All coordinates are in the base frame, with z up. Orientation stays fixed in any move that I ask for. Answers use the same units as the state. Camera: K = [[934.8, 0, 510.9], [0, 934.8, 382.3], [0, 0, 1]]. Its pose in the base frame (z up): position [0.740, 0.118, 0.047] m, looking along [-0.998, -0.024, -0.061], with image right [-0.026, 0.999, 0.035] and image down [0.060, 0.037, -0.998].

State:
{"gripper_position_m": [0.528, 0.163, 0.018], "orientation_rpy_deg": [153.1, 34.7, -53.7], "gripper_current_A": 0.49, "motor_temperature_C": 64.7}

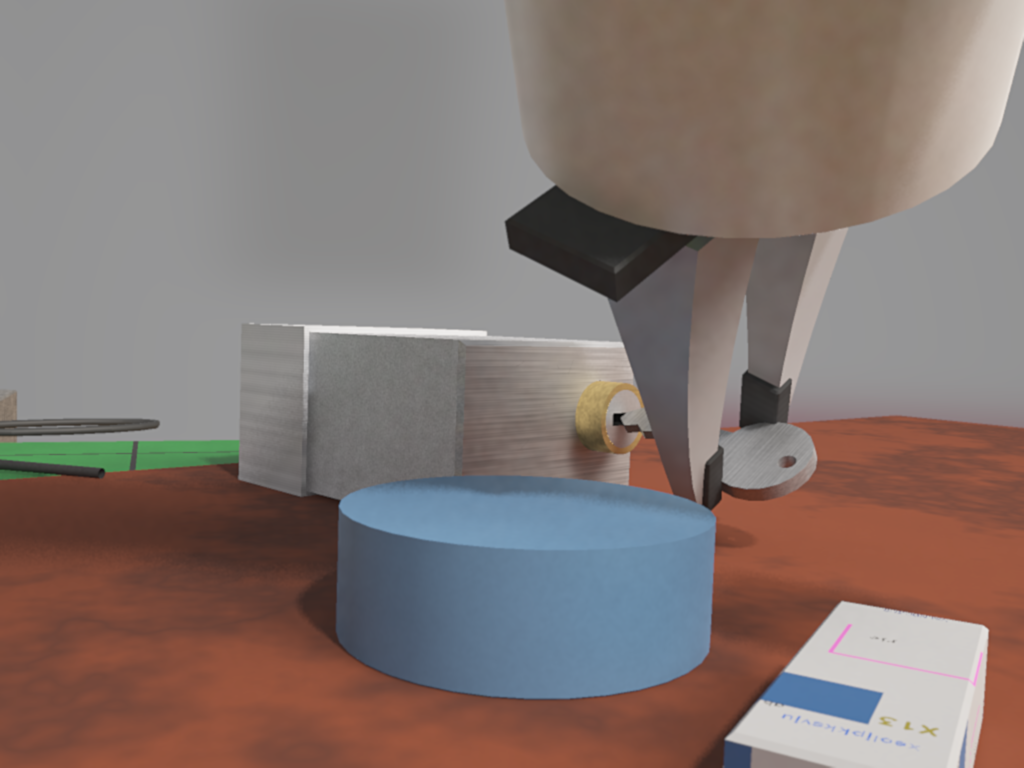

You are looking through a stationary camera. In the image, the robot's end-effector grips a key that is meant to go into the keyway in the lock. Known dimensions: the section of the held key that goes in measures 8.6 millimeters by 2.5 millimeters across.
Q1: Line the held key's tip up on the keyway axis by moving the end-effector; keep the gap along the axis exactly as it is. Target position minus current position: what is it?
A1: [0.000, 0.000, 0.000]
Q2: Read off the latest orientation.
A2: [153.1, 34.7, -53.7]
